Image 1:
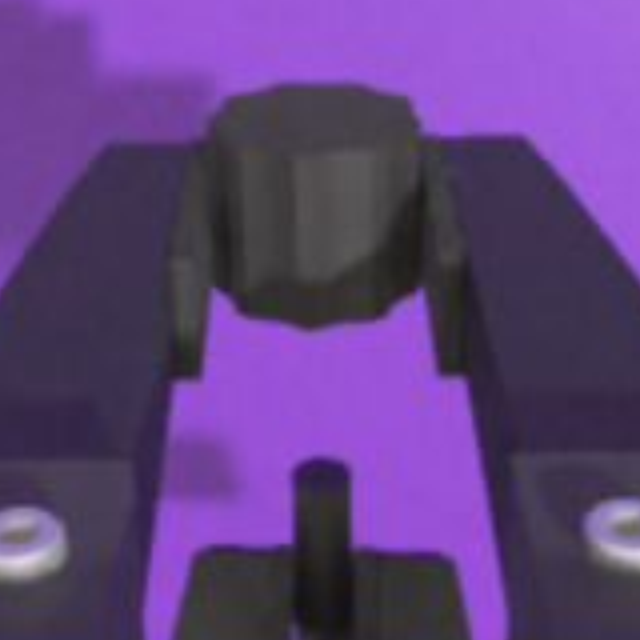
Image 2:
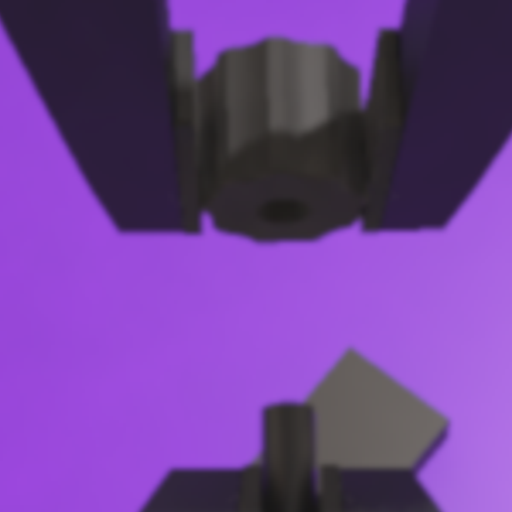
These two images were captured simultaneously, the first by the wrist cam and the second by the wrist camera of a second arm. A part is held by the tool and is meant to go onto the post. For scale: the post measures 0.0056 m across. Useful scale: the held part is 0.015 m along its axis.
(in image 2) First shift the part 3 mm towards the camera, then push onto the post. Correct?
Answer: No. That move goes the wrong way. Move the part 3 mm away from the camera. Then guide it straight on.
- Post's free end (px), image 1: (321, 473)
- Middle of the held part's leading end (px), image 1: (317, 282)
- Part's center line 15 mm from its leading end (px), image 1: (313, 116)
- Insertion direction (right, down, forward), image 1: [0.03, 0.93, 0.37]
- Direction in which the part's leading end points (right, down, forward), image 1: [0.03, 0.93, 0.37]
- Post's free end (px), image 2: (287, 409)
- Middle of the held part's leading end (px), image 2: (283, 211)
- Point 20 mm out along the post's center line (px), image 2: (283, 230)
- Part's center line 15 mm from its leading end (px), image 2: (280, 82)
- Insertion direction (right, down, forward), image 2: [0.02, 0.98, -0.22]
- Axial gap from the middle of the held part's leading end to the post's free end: 21 mm
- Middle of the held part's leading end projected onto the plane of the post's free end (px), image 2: (288, 401)
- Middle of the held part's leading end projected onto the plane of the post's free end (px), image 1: (321, 491)
